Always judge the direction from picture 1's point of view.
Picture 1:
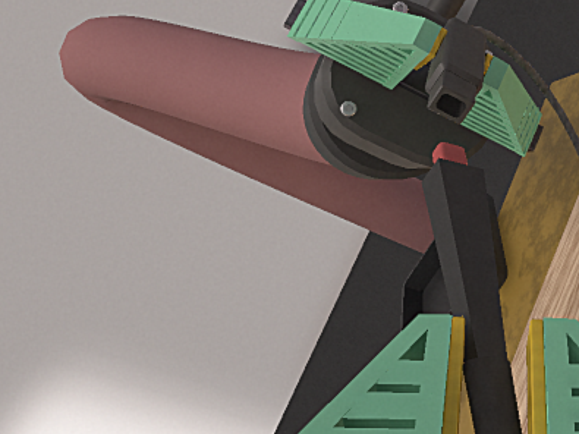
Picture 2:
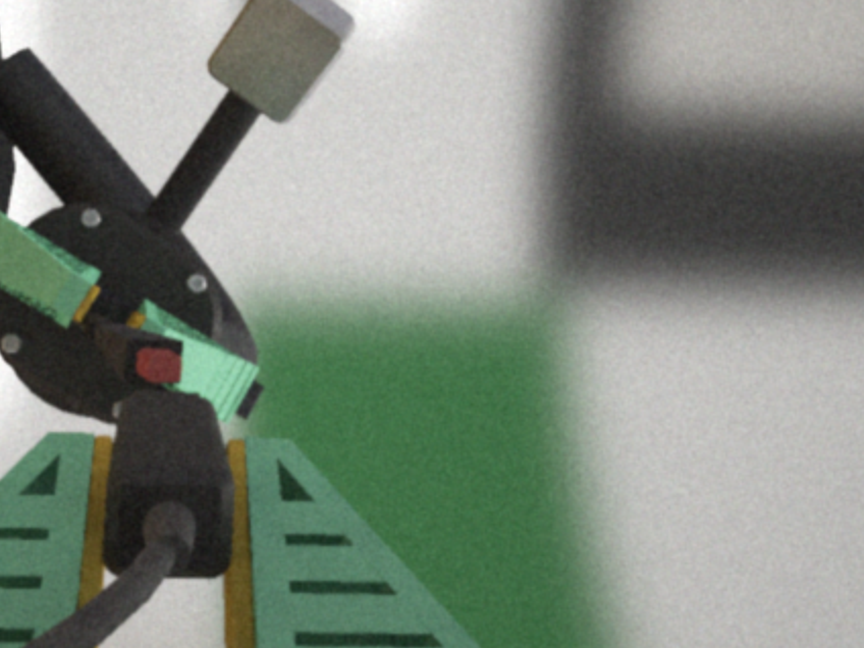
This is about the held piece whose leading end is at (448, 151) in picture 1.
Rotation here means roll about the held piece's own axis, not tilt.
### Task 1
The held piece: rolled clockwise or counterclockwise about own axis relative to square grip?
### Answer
Clockwise

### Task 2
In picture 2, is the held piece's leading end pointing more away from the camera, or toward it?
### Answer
Toward
